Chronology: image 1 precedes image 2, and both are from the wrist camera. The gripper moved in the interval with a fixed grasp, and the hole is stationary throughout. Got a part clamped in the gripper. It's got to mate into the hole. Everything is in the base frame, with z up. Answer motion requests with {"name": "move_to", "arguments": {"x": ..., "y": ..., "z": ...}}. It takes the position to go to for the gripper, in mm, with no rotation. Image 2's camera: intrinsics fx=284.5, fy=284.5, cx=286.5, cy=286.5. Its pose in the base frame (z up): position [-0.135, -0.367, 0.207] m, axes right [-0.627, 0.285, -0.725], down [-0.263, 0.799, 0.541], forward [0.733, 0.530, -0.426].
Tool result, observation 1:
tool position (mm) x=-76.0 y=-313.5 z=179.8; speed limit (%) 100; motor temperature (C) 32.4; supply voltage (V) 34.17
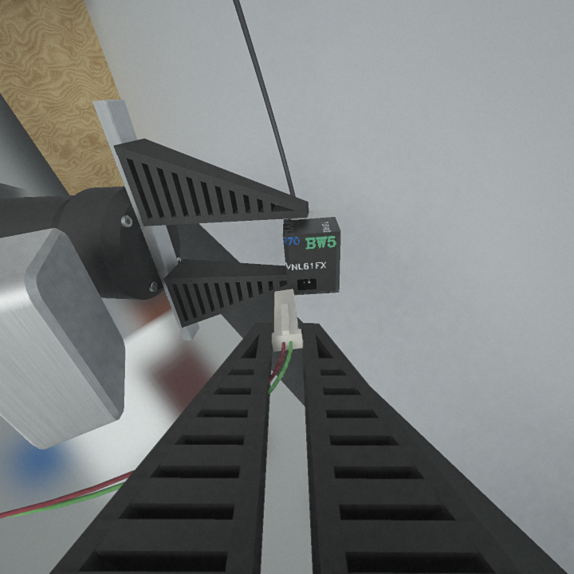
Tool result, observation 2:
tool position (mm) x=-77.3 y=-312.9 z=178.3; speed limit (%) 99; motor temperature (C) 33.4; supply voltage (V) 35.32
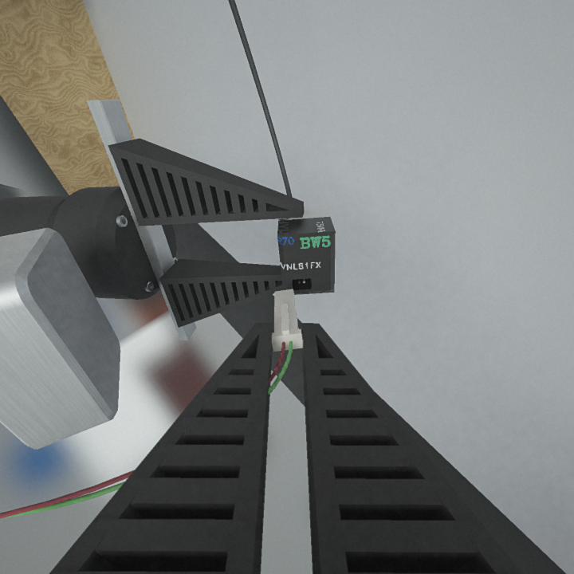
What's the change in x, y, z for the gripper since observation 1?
x=-1.3 y=0.6 z=-1.5
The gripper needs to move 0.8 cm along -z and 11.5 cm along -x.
{"name": "move_to", "arguments": {"x": -192.3, "y": -312.9, "z": 170.3}}
